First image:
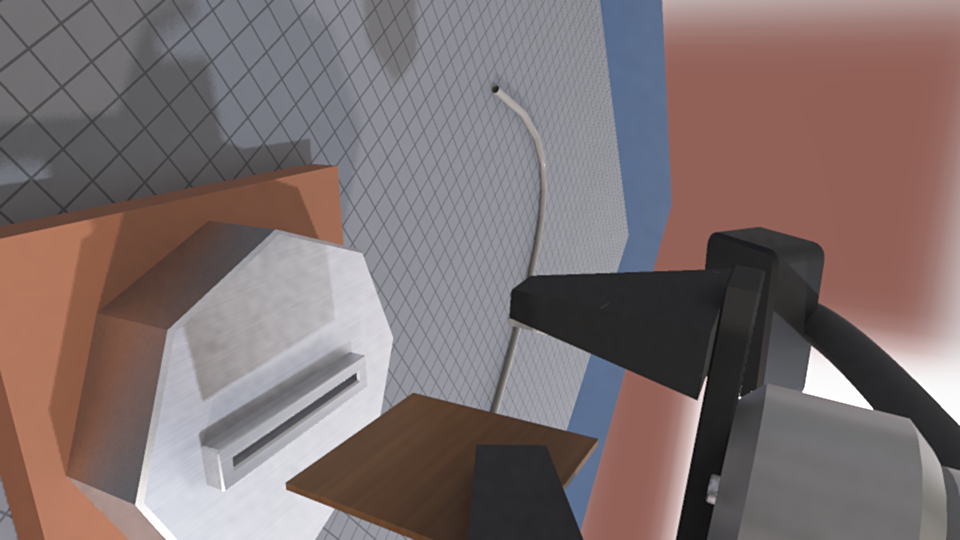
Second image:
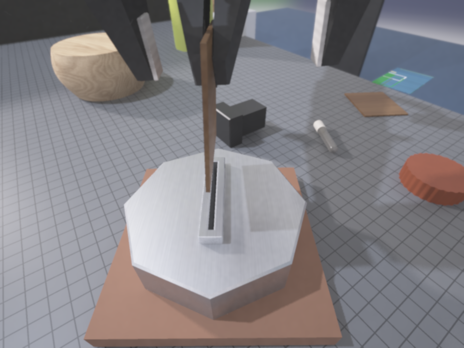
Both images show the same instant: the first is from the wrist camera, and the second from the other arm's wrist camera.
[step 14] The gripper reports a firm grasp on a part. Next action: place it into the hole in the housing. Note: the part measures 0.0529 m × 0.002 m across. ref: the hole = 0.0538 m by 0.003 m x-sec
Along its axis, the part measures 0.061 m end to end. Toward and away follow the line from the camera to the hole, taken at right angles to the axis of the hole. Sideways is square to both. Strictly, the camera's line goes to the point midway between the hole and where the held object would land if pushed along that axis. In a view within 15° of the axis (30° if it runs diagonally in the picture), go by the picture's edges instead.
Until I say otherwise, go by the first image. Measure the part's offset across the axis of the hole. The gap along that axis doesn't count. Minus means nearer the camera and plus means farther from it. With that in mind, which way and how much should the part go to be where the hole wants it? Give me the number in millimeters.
+2.3 mm
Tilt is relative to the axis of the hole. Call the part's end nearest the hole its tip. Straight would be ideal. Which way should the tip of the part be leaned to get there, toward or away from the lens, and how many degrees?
Toward the lens, 5°
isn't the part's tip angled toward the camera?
no
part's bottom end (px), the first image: (356, 435)
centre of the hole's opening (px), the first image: (304, 414)
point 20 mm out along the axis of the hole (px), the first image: (359, 430)
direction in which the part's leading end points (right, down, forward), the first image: [-0.86, -0.11, 0.50]
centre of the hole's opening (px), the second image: (213, 190)
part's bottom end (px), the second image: (211, 159)
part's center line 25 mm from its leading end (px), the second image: (211, 116)
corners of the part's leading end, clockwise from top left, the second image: (212, 135), (216, 135), (210, 192), (205, 192)
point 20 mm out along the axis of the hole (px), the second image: (211, 164)
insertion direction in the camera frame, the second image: [0.01, 0.74, 0.67]
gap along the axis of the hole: 21.1 mm
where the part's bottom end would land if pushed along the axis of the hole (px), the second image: (214, 187)
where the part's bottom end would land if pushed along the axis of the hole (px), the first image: (298, 418)
